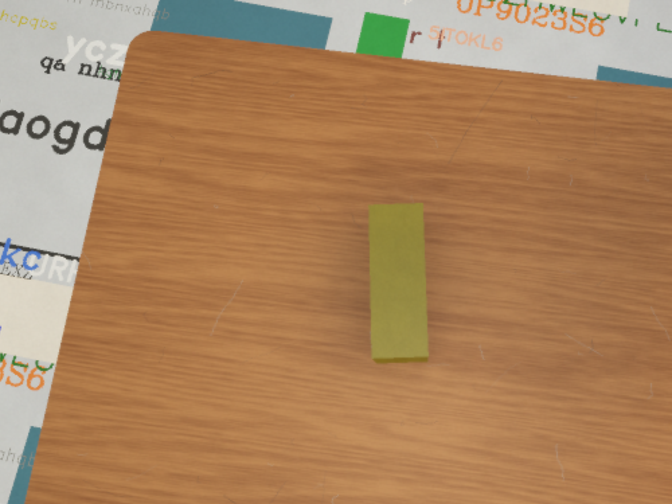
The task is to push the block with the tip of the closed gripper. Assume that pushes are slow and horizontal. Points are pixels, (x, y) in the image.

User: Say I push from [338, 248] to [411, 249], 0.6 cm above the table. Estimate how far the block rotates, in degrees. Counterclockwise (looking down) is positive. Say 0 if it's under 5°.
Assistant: -35
